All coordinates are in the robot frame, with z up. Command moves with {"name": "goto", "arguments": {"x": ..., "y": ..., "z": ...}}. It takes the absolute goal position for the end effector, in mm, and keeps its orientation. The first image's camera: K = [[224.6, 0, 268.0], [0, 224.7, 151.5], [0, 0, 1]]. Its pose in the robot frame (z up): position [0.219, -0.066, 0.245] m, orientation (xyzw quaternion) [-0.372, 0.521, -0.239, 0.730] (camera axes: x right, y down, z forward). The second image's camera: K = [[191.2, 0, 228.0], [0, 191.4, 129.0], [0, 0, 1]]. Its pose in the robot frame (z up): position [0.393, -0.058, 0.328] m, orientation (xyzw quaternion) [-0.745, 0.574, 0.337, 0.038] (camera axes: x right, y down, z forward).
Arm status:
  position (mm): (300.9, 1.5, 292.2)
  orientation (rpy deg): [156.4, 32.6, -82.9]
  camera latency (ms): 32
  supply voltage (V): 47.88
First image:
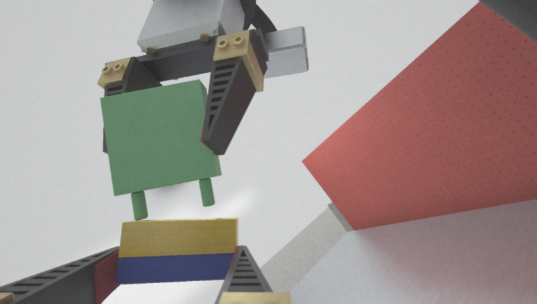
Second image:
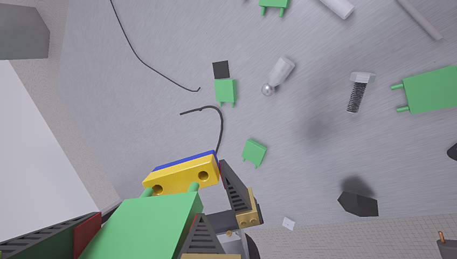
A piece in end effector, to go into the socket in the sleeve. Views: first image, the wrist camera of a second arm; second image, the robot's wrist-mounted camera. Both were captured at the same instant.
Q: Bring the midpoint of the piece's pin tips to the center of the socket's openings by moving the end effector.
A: {"name": "goto", "arguments": {"x": 301.9, "y": -0.2, "z": 286.9}}
